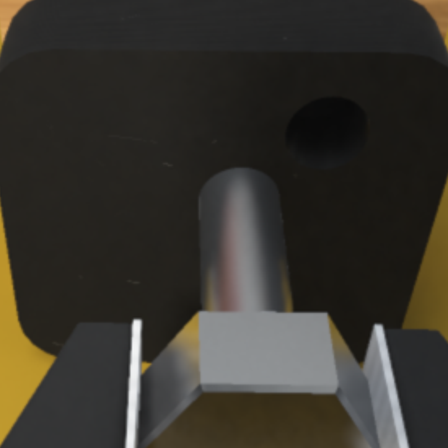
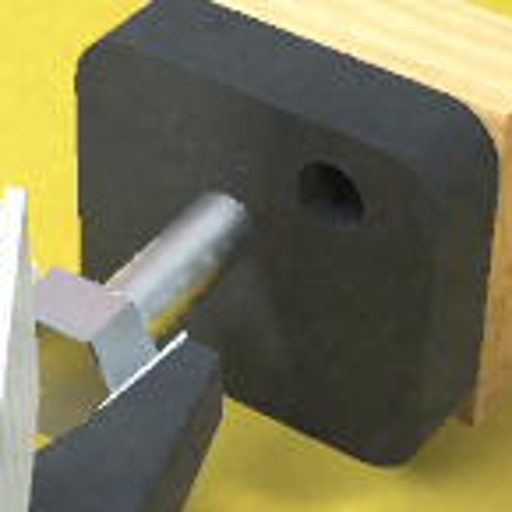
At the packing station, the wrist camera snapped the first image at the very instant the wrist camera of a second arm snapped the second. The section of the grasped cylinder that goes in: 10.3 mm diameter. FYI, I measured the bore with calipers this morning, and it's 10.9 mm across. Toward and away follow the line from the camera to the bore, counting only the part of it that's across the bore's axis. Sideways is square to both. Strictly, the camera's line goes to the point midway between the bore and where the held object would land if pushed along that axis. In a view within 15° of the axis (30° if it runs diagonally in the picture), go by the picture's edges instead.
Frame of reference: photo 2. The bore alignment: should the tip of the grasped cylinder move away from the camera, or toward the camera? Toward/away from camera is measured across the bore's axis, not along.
toward
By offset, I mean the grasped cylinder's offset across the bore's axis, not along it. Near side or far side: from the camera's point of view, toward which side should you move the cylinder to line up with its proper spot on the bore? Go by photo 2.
Near side
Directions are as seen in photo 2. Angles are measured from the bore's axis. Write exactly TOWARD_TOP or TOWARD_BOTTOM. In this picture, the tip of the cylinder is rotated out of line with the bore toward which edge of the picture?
TOWARD_TOP
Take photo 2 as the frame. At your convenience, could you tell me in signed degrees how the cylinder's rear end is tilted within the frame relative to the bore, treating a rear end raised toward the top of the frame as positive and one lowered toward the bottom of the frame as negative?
-2°
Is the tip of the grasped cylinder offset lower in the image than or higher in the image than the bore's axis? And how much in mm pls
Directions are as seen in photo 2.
higher, 6.6 mm
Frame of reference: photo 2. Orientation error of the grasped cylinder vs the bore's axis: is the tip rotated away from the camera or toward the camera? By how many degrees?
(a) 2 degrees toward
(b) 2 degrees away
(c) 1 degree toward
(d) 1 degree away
a
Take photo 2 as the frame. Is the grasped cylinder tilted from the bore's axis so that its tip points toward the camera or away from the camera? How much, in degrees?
toward, 2 degrees
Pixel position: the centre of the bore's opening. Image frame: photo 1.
(327, 134)
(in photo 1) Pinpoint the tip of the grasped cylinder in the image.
(238, 193)
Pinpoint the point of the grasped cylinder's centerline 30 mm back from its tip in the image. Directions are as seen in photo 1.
(251, 371)
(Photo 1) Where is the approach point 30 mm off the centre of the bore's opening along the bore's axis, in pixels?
(358, 290)
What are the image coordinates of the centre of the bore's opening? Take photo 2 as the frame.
(329, 197)
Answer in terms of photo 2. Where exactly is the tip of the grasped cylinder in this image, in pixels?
(232, 218)
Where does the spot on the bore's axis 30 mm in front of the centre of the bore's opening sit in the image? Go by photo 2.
(202, 309)
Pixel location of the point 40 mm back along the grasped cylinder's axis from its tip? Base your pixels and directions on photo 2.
(56, 381)
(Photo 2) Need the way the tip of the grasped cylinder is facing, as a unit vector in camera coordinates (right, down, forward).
[0.58, -0.54, 0.60]
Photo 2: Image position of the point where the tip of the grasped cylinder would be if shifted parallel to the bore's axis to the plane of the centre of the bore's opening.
(260, 194)
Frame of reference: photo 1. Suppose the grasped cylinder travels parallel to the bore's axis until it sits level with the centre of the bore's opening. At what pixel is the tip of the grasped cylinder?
(236, 162)
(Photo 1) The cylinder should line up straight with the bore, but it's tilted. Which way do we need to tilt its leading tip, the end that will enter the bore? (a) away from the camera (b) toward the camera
a
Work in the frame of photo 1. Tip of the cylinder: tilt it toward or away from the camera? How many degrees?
Away, 2°
